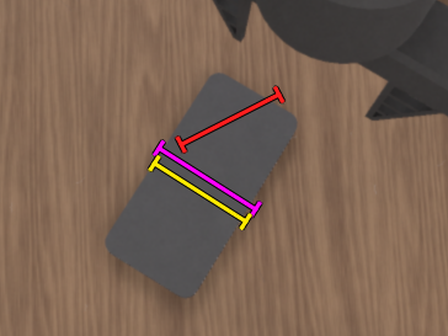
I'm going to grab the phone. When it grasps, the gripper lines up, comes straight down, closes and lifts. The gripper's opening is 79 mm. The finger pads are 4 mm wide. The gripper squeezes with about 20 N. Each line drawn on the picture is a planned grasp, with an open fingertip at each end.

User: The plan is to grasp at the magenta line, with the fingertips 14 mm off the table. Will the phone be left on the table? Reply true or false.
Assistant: true
